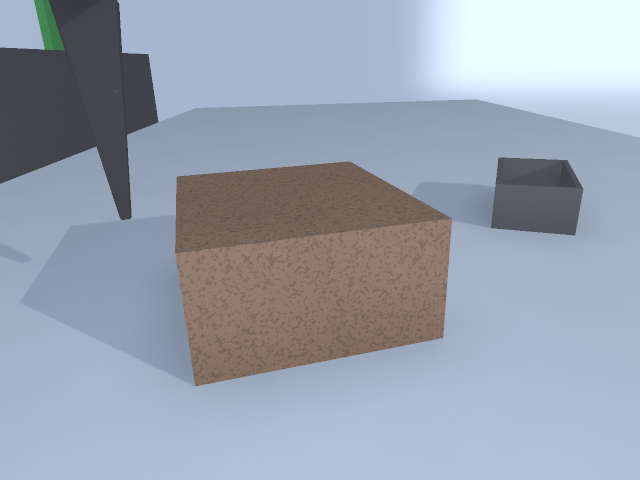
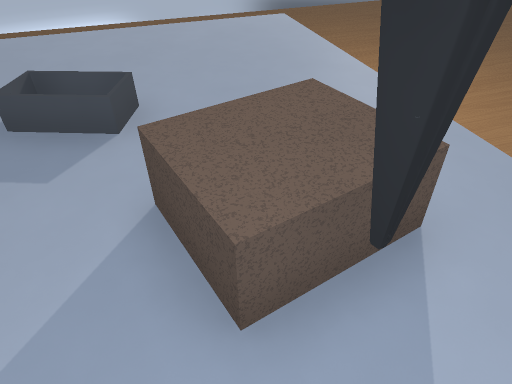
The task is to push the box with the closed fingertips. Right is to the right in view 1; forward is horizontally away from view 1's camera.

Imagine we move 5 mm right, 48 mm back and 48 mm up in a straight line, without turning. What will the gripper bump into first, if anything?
Nothing
